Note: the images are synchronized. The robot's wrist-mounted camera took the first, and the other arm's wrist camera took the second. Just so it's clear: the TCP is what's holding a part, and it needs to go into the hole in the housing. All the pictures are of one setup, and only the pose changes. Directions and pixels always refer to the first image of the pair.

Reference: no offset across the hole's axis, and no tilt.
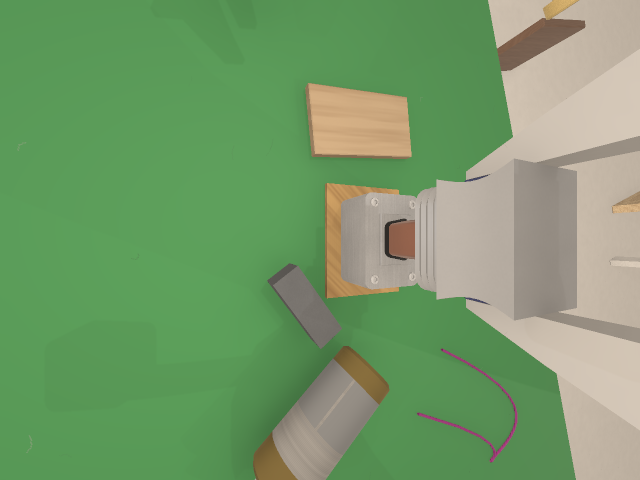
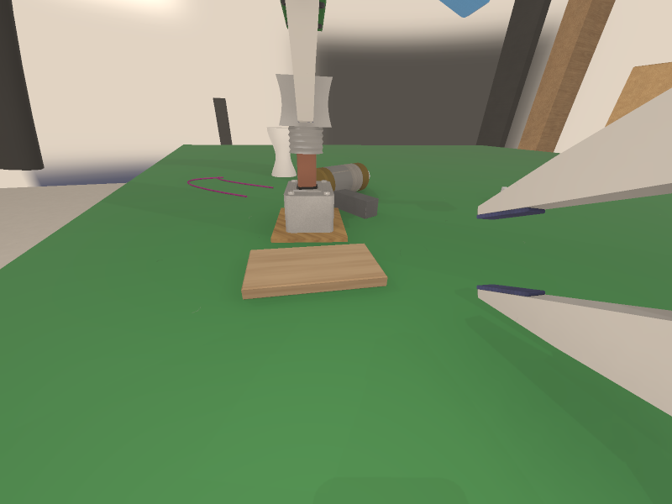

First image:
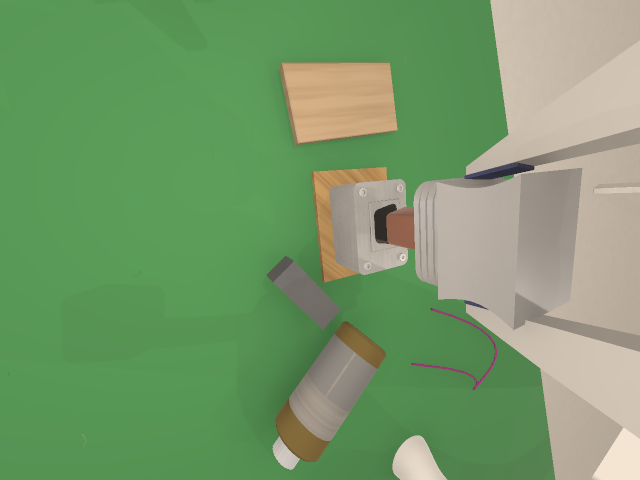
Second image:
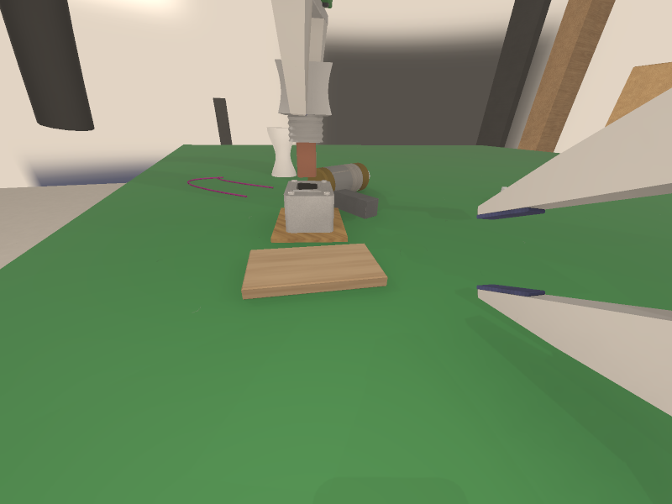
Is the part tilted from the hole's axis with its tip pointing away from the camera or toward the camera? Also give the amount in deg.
0°
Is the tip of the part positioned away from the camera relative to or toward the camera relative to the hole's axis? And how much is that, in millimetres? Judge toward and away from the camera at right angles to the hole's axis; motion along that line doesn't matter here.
0 mm
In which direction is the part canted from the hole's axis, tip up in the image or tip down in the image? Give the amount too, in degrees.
0°
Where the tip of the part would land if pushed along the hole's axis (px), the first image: (386, 226)
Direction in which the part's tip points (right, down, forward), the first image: [-0.42, -0.13, 0.90]
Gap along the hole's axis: 9 mm

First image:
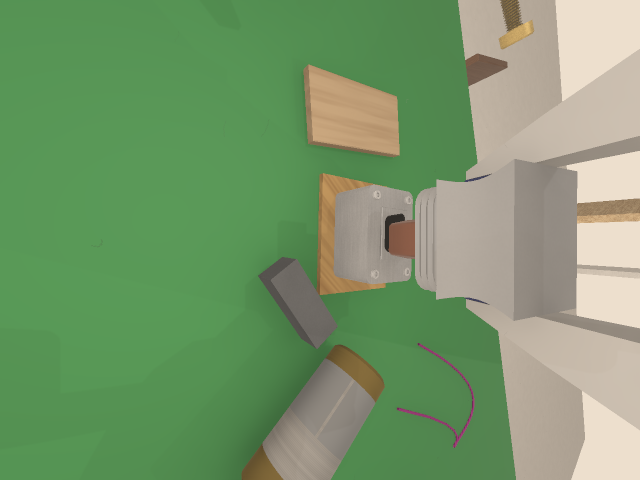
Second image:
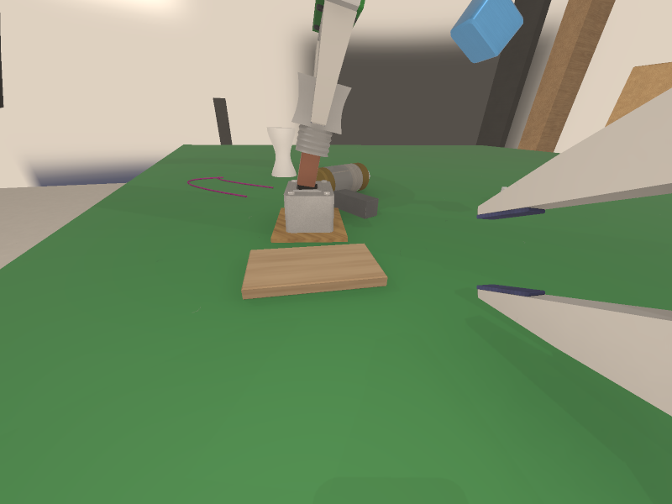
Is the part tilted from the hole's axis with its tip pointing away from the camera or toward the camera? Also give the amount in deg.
Away, 11°
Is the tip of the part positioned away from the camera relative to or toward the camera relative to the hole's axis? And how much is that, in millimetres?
Away, 1 mm
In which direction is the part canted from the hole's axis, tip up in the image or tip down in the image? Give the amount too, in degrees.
0°
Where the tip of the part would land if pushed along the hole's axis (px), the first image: (396, 239)
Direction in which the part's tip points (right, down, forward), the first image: [-0.39, 0.00, 0.92]
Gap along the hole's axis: 1 mm

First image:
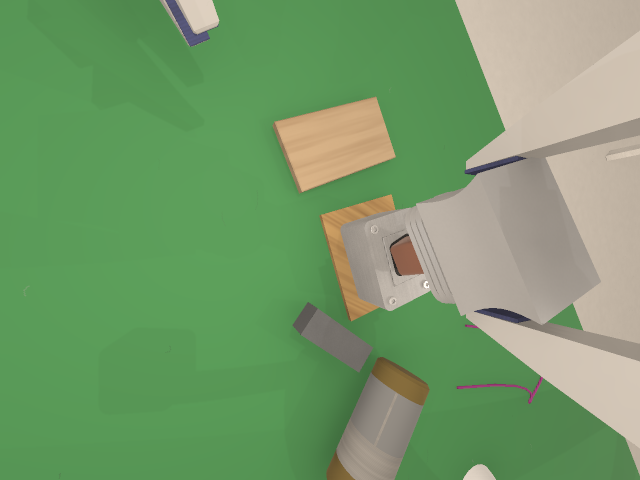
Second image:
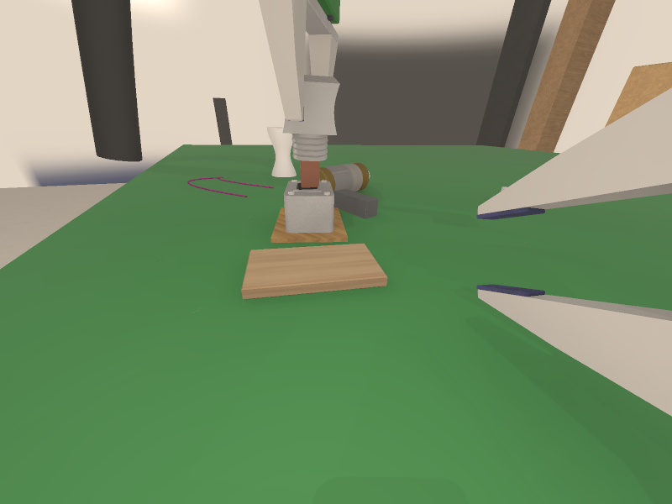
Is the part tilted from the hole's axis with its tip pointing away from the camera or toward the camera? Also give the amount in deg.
Away, 5°
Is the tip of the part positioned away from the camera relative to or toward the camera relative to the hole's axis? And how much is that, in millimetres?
Toward, 2 mm
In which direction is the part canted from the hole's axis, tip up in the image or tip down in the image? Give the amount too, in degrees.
Down, 10°
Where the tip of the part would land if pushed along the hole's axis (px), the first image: (400, 257)
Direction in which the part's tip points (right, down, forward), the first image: [-0.31, 0.19, 0.93]
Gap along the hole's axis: 3 mm

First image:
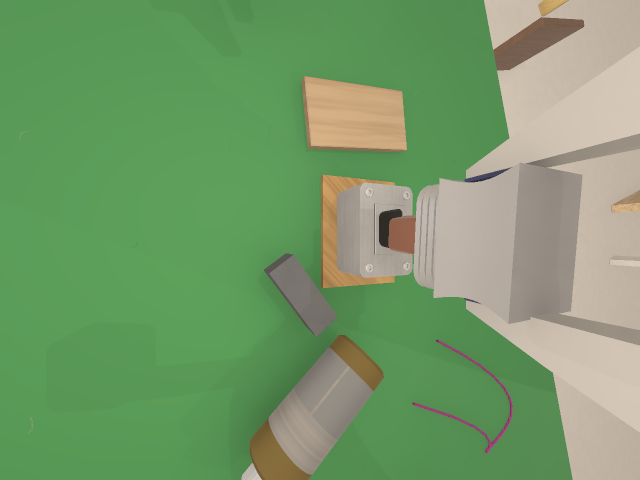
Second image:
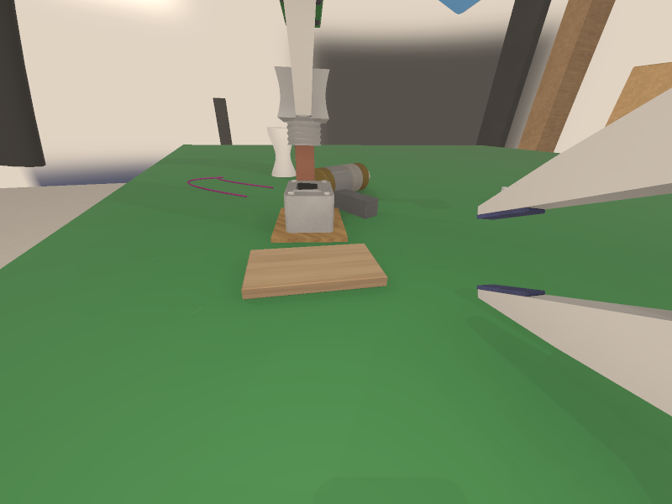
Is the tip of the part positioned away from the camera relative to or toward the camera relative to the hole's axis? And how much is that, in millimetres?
Away, 1 mm
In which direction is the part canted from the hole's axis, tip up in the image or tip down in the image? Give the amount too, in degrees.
Up, 4°
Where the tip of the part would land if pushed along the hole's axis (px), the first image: (392, 234)
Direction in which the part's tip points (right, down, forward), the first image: [-0.39, -0.06, 0.92]
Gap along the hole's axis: 5 mm
